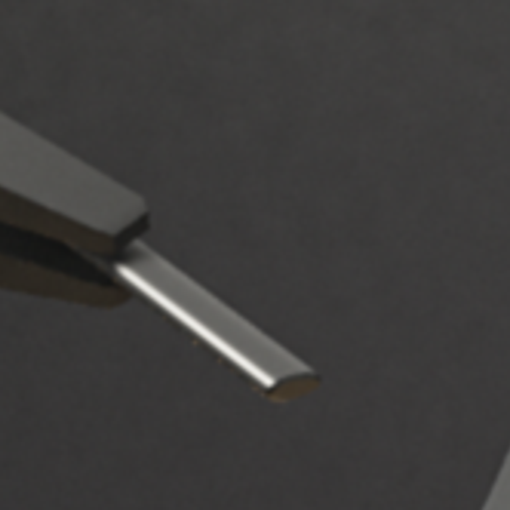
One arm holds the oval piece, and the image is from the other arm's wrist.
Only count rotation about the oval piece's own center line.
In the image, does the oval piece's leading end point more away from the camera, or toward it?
Toward

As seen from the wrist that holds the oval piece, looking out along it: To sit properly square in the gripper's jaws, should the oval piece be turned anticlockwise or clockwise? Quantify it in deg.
Clockwise, 20°
